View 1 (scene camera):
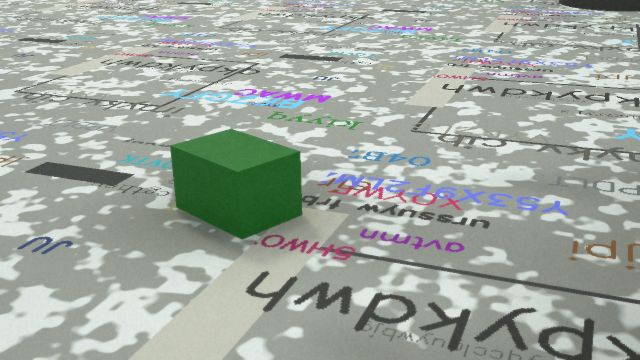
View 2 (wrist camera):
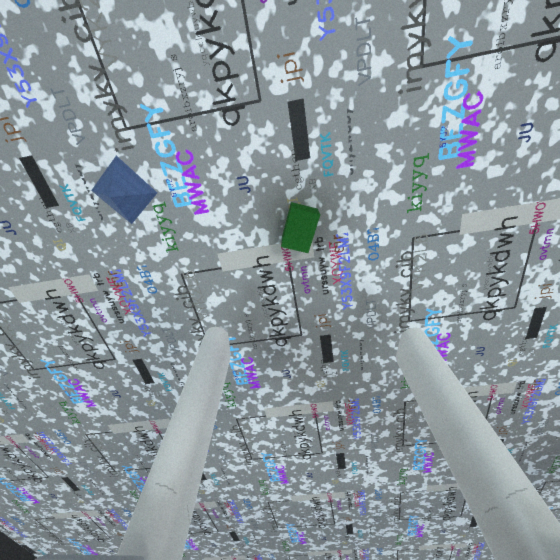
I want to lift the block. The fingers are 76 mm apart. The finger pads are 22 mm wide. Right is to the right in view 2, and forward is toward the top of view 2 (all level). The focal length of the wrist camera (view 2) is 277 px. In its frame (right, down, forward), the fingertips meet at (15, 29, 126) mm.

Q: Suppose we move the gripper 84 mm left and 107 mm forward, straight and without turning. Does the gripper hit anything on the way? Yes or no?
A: No

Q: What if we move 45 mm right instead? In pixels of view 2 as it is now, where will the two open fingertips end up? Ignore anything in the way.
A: (328, 345) and (497, 346)

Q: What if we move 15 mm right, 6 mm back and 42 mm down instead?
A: (267, 305) and (394, 305)
